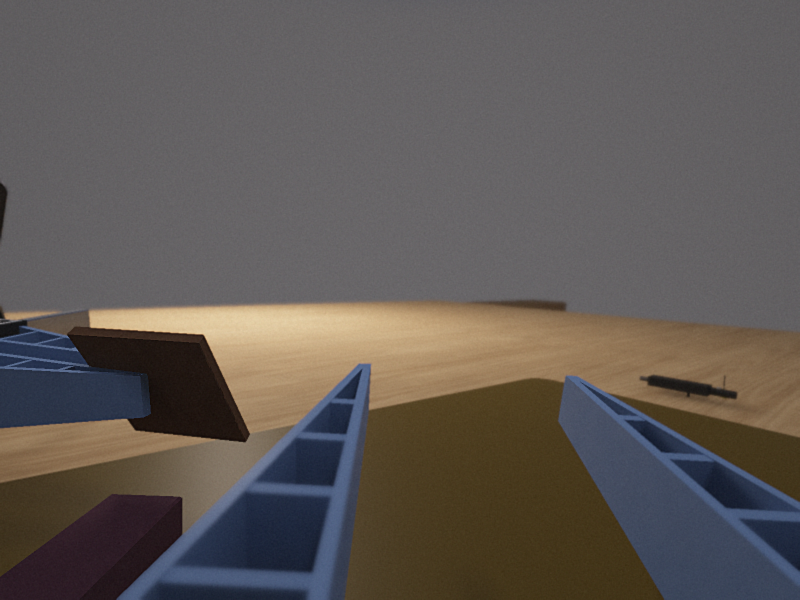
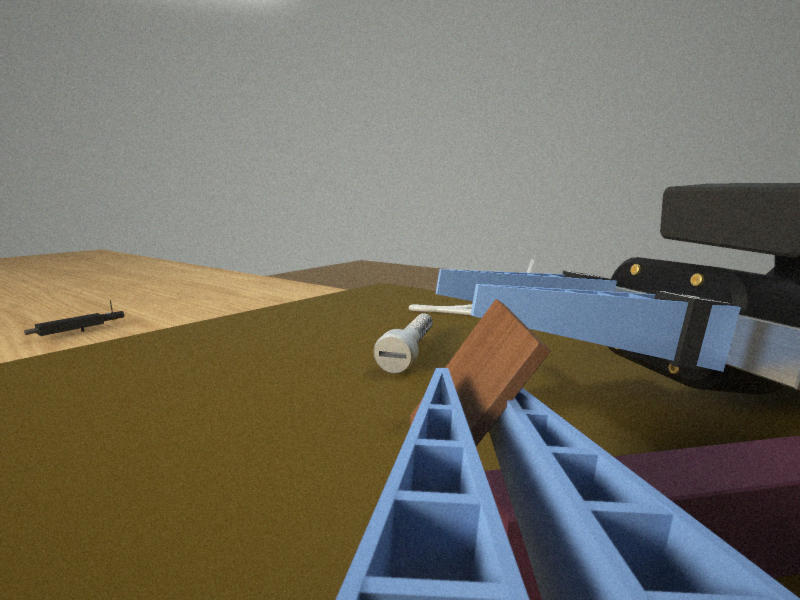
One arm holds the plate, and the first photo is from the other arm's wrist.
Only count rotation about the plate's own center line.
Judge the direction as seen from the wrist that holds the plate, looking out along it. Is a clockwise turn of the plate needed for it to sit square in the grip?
No

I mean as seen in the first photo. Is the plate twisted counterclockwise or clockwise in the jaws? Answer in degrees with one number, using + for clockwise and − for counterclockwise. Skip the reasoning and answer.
-30

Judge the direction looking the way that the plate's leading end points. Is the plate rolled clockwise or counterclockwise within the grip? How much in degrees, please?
30 degrees clockwise

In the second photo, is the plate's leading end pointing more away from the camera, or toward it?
Away

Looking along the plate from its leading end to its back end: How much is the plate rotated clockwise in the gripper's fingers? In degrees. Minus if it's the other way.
-30
